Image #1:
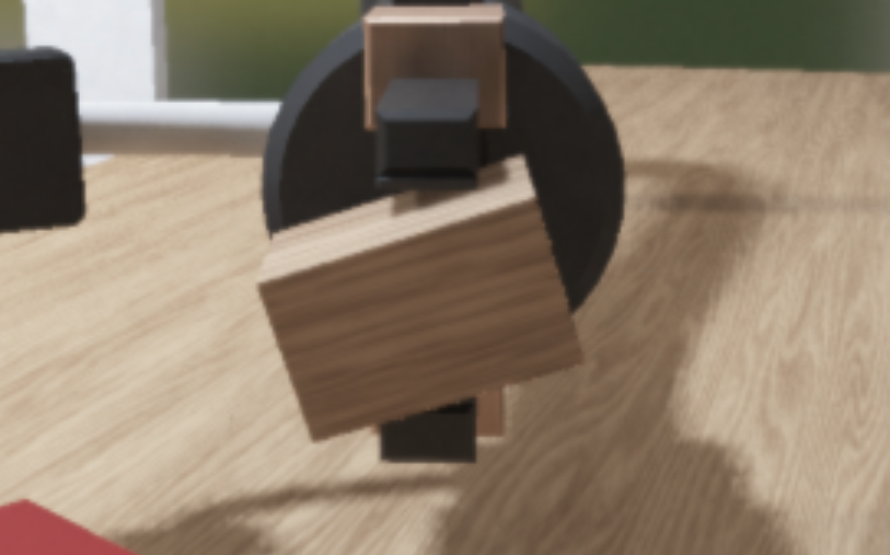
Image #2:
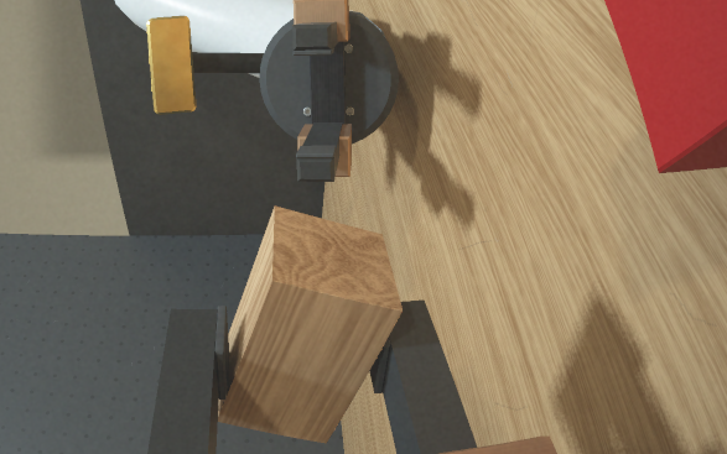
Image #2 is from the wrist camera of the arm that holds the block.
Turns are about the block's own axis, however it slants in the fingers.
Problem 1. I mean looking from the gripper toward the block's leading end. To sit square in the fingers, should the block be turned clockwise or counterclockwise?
Counterclockwise
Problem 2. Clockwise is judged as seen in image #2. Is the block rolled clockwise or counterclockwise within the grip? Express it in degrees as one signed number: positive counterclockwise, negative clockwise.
-17
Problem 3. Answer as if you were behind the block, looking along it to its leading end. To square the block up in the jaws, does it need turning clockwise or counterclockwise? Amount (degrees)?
Counterclockwise, 17°
